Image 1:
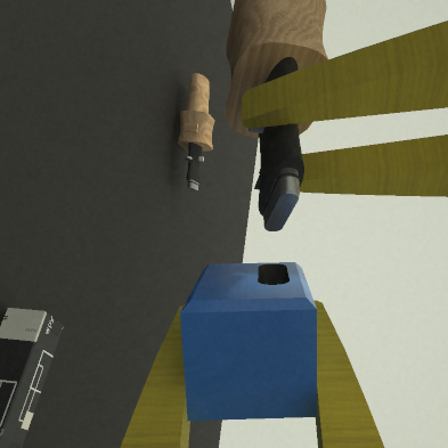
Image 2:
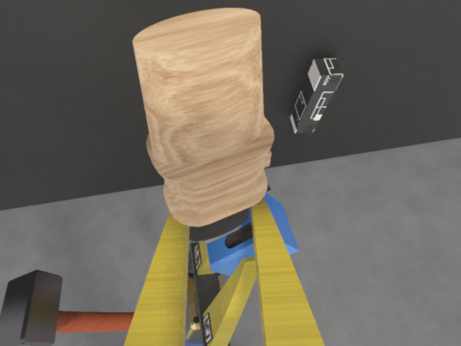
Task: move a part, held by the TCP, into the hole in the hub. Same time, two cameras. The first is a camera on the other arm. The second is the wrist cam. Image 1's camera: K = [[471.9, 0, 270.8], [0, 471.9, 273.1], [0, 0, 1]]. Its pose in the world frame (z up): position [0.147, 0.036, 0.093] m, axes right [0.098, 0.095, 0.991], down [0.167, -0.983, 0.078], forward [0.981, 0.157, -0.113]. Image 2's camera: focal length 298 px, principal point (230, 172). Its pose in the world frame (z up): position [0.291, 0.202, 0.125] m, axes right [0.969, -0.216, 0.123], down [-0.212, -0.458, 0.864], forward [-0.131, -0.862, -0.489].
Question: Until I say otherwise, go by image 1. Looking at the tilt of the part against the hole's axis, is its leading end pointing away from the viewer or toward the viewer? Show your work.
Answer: If it were straight, the part would be seen about 83° from end-on
It's seen about 119° from end-on
Its back end leans 119 - 83 = 36° away from the viewer, so its leading end points toward the viewer
Answer: toward
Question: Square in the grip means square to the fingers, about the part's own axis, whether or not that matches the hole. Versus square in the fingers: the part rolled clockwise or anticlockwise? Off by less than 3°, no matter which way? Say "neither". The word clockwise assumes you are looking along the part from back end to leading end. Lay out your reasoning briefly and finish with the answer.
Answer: Across its leading end, its midline runs from (271, 213) to (289, 215)
Square in the fingers, that would run from (271, 215) to (290, 213)
So it's rolled about 23° anticlockwise
Answer: anticlockwise
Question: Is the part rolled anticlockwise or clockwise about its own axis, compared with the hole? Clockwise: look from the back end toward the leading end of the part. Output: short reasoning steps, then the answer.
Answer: Across its leading end, its midline runs from (271, 213) to (289, 215)
Matched to the hole, that would run from (271, 214) to (290, 213)
So it's rolled about 14° anticlockwise
Answer: anticlockwise
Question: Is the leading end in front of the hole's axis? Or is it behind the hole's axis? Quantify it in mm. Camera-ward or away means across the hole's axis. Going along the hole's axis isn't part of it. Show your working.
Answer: Image 1: leading end at (280, 214), hole at (273, 273)
Image 2: leading end at (220, 232), hole at (243, 234)
Let g be the gap along the axis, d the offset away from image 1's camera, and s the offset to the right in image 1
s ≈ 2.3 mm
In image 1 it looks 15.0 mm out along the axis: 0.97 g + 0.24 d = 15.0
In image 2 it looks 9.9 mm out along the axis: 0.61 g - 0.58 d - 0.54 s = 9.9
Solving: g = 16.0 mm, d = -2.3 mm
Answer: in front, 2.3 mm
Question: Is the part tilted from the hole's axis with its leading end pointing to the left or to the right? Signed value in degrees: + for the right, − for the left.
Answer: 1
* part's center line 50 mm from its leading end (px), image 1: (275, 64)
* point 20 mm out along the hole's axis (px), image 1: (271, 197)
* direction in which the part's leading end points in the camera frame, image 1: [0.03, 0.93, -0.38]
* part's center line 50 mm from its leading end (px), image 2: (213, 164)
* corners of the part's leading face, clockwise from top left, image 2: (199, 236), (237, 220), (241, 228), (203, 245)
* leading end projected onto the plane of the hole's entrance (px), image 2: (240, 240)
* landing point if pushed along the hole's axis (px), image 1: (281, 275)
